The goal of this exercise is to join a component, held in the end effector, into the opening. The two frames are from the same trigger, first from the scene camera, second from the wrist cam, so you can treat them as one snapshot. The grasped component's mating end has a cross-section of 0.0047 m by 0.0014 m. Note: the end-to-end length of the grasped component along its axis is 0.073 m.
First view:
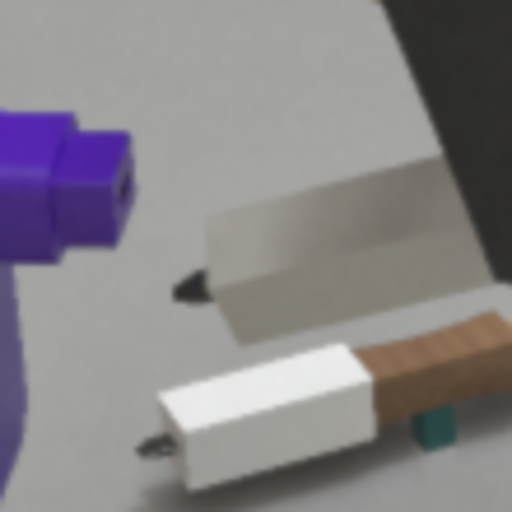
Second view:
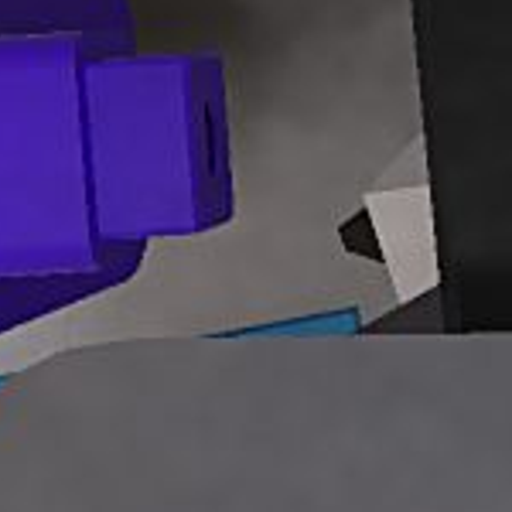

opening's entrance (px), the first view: (124, 190)
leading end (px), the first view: (173, 294)
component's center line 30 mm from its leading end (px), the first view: (430, 229)
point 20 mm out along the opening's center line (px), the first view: (298, 196)
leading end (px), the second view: (343, 238)
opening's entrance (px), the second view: (212, 139)
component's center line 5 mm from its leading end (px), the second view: (404, 230)
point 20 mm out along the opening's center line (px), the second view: (499, 120)
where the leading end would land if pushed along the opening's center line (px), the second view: (253, 244)
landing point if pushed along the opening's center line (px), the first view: (116, 291)

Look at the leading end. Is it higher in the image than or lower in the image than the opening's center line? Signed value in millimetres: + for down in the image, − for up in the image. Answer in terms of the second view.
7.7

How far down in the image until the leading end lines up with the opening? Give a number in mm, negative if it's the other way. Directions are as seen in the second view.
-7.7

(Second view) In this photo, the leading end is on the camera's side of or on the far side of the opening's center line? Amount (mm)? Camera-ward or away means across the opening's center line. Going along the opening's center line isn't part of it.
far side, 8.9 mm

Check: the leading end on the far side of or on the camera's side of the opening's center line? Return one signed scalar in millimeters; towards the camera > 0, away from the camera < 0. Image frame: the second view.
-8.9

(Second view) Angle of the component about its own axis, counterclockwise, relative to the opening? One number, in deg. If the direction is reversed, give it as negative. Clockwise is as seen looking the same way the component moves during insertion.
19

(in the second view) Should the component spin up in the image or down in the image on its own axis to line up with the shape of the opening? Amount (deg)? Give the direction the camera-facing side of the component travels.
up, 19°

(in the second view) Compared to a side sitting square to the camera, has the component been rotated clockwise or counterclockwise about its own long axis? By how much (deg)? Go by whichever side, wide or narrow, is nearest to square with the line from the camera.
counterclockwise, 23°

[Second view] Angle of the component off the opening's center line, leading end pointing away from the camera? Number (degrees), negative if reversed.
16

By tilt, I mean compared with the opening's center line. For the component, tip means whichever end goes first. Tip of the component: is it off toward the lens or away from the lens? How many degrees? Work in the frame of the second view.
Away from the lens, 16°

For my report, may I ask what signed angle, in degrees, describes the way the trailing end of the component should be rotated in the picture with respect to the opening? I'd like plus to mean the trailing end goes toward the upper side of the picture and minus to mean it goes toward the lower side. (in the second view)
-4°

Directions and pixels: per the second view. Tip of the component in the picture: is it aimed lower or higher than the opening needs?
lower
